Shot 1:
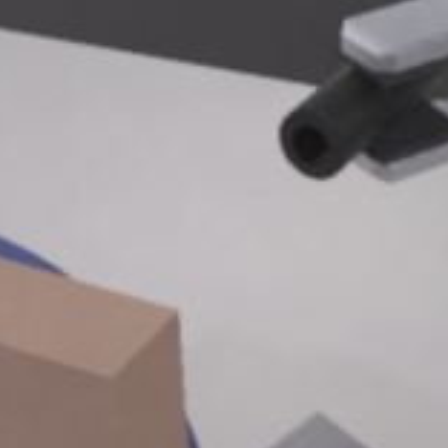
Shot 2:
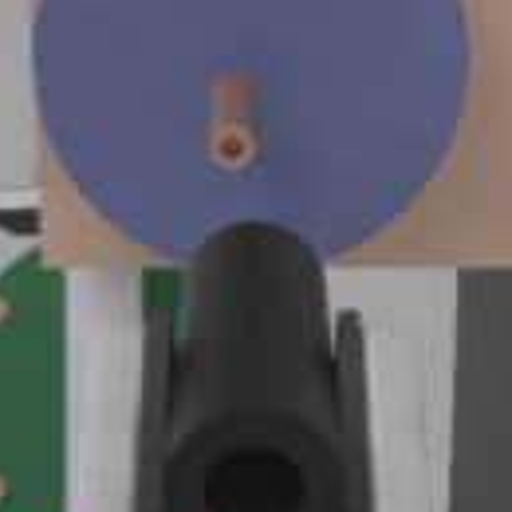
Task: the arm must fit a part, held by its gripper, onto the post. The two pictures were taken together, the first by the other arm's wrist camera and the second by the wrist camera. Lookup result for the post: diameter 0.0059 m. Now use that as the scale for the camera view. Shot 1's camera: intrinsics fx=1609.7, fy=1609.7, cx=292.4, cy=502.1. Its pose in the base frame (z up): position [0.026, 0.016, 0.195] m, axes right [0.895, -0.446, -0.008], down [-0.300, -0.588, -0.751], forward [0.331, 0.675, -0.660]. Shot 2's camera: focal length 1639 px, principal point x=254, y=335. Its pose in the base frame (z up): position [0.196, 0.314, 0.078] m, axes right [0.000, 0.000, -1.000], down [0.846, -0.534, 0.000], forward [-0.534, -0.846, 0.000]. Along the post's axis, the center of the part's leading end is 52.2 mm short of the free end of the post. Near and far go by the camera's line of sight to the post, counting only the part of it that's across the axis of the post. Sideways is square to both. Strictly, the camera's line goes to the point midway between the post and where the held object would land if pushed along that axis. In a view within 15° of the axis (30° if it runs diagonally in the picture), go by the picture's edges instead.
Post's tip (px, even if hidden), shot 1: x=137, y=318
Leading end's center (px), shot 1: x=310, y=145
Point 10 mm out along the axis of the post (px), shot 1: x=178, y=278
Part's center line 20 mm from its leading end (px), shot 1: x=374, y=89
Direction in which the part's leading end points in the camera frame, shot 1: [-0.50, 0.58, -0.65]
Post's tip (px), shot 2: x=232, y=146
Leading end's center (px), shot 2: x=254, y=287
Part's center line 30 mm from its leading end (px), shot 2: x=254, y=468
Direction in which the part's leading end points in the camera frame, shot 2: [0.00, -0.41, 0.91]
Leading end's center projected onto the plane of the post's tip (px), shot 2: x=254, y=128
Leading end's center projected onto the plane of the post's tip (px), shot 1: x=124, y=330
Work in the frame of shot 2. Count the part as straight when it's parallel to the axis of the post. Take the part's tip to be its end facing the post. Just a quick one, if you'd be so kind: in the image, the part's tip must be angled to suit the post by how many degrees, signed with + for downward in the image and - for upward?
+3°
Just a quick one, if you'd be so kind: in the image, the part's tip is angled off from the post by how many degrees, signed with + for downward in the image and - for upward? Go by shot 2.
-3°
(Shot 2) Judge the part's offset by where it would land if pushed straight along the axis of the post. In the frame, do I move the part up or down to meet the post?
down
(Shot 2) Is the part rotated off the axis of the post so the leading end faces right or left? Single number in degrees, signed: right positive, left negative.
0
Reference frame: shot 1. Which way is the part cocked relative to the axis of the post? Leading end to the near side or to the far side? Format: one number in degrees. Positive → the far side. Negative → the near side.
+2
